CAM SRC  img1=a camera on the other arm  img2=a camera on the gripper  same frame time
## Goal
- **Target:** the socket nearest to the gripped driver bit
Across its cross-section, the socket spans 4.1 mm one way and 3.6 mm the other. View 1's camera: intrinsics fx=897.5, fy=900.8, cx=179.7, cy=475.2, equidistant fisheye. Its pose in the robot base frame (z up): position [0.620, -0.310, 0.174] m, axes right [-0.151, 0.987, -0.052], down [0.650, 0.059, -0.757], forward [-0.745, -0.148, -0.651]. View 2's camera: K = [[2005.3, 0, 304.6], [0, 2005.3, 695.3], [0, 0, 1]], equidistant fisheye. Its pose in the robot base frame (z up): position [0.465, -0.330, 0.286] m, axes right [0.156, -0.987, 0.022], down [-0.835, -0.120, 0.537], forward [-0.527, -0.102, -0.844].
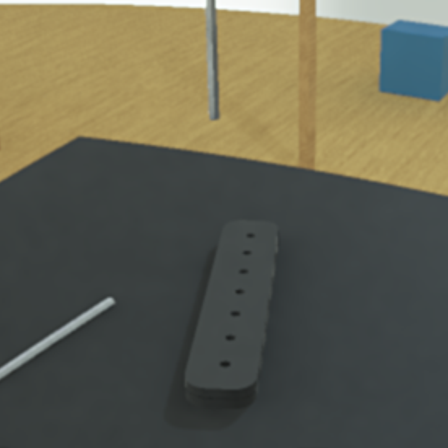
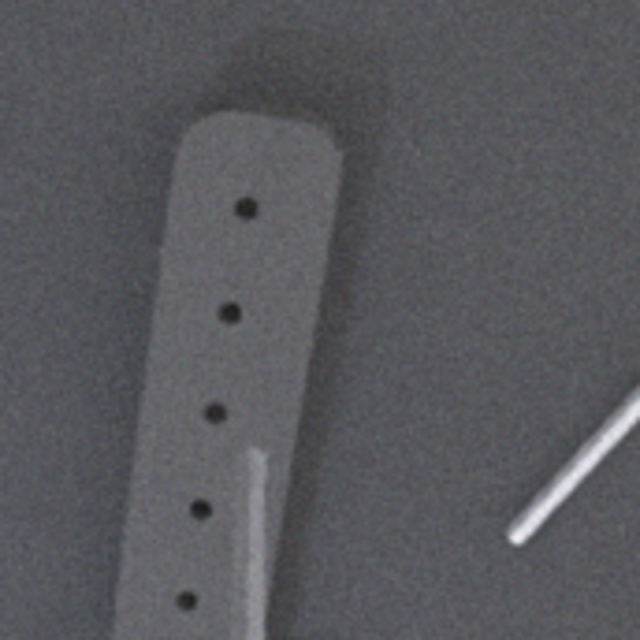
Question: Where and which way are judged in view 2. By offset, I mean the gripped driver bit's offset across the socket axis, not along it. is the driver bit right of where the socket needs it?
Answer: yes
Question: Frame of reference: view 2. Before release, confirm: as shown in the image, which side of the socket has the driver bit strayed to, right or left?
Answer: Right
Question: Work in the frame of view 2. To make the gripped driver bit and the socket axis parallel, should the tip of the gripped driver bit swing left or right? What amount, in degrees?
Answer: left, 1°
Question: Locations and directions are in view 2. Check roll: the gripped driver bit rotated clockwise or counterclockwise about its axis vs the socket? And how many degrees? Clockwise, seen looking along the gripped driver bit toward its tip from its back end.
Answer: Hard to tell from this view: somewhere between 24° clockwise and 15° counterclockwise. A closer look or another angle would help.
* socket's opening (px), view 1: (225, 364)
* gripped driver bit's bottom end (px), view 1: (214, 118)
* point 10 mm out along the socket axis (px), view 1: (224, 338)
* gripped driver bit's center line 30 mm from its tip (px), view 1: (211, 18)
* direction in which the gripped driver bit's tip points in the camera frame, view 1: [0.04, 0.75, 0.66]
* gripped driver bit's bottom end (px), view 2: (251, 459)
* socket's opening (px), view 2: (246, 209)
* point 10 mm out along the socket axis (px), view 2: (246, 231)
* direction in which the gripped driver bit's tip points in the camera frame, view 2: [-0.01, -0.53, 0.85]
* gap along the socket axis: 85 mm
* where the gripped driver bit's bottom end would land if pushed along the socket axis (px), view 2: (252, 206)
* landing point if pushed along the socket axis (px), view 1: (222, 364)
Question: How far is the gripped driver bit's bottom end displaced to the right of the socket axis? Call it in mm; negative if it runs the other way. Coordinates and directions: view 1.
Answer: -1
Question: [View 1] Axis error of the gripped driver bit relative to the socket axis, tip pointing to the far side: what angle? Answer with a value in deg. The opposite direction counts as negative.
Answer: 1
